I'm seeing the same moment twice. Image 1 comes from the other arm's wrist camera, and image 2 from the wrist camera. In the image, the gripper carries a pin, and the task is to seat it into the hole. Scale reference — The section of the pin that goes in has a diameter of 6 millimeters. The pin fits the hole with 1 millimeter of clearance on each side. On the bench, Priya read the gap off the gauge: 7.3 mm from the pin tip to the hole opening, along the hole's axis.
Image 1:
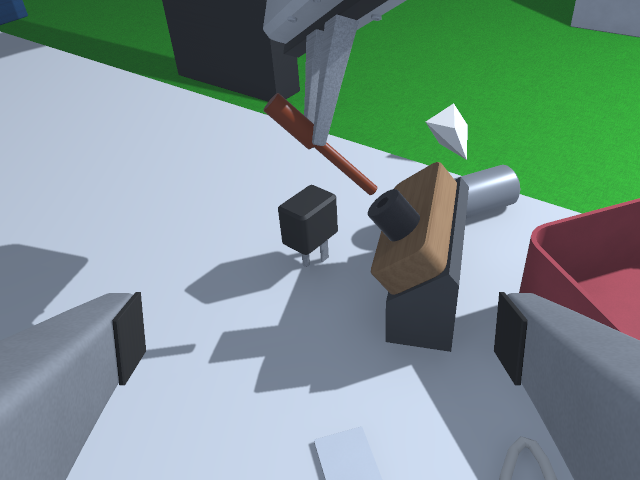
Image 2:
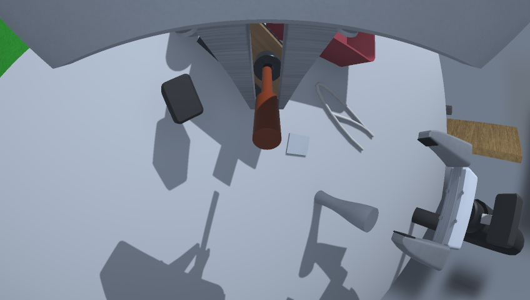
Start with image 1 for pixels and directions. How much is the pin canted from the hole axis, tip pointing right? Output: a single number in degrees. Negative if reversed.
7

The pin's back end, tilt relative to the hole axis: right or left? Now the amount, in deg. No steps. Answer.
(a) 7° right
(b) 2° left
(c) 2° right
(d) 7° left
d

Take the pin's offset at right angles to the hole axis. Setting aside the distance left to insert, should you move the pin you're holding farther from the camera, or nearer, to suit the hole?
Nearer

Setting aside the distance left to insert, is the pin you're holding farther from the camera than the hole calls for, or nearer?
Farther

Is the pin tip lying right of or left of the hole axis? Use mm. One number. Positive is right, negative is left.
1

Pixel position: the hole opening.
[382, 202]

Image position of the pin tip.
[373, 191]

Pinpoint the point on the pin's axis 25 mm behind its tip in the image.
[338, 160]

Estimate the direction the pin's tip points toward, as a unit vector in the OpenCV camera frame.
[0.74, 0.59, 0.34]

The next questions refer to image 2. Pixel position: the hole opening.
[268, 68]

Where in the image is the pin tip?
[266, 70]

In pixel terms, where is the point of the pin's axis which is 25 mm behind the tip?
[266, 86]

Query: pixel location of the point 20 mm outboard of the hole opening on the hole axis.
[269, 76]

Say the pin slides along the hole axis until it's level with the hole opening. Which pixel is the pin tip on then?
[266, 67]

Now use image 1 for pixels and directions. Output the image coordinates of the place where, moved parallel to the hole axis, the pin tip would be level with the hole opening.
[382, 201]

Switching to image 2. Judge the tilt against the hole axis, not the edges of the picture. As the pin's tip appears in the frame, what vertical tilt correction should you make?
Tip tilted down

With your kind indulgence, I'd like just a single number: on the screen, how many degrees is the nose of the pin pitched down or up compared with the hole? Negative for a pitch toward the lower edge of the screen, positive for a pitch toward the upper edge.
+7°
